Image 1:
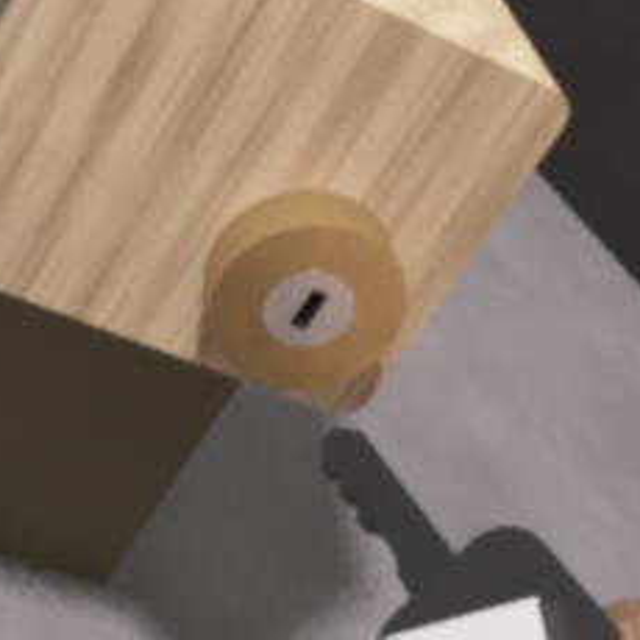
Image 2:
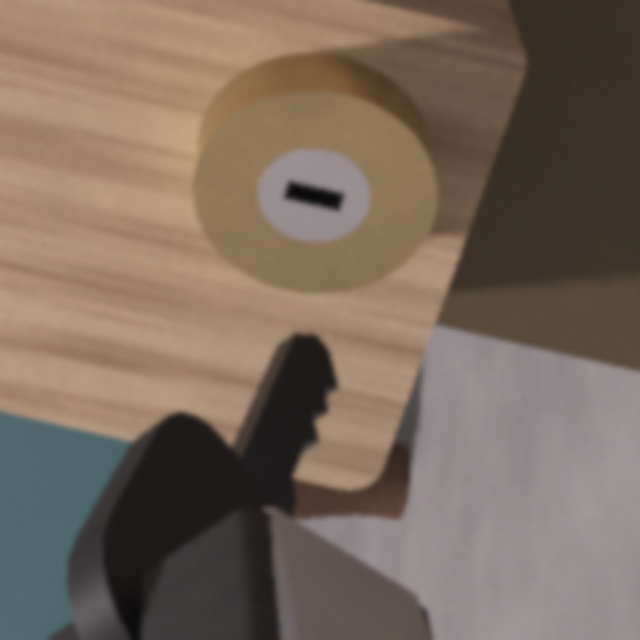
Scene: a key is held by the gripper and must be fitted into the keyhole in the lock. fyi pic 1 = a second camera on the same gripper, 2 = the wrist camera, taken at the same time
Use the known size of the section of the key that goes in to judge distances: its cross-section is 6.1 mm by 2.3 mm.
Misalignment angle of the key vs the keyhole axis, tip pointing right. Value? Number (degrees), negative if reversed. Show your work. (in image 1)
Tip at (333, 438)
20 mm back along its center line: (426, 567)
If it were straight, that would be at (368, 606)
The difference has a component of 64.1 px right
At about 10.13 px/mm, that's 64.1 / 10.13 = 6.3 mm
Its tail end leans asin(6.3 / 20) = 18° that way, so its tip points left
Final answer: -18
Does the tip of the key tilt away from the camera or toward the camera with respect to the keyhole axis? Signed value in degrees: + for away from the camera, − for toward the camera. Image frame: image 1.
+6
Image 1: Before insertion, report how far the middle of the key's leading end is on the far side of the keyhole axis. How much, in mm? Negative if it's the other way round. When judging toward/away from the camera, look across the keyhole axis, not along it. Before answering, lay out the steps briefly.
Image 1: tip at (333, 438), keyhole at (308, 309)
Image 2: tip at (314, 348), keyhole at (314, 195)
Let g be the gap along the axis, d the offset away from image 1's camera, and s the offset to the right in image 1
s ≈ -0.4 mm
In image 1 it looks 13.8 mm out along the axis: 0.68 g + 0.73 d = 13.8
In image 2 it looks 13.4 mm out along the axis: 0.62 g - 0.33 d - 0.71 s = 13.4
Solving: g = 20.9 mm, d = -0.5 mm
Final answer: -0.5
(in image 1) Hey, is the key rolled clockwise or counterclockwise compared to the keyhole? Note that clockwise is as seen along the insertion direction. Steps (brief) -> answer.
Across its tip, its midline runs from (326, 444) to (339, 433)
Matched to the keyhole, that would run from (329, 445) to (336, 431)
So it's rolled about 33° clockwise
Final answer: clockwise
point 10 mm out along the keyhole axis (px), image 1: (321, 368)
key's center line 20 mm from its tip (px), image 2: (261, 485)
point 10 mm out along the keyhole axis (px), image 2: (315, 260)
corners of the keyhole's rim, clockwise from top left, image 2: (288, 179), (345, 192), (339, 211), (282, 198)
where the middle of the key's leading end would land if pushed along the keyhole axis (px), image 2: (311, 200)
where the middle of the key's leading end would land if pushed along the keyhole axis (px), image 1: (305, 307)
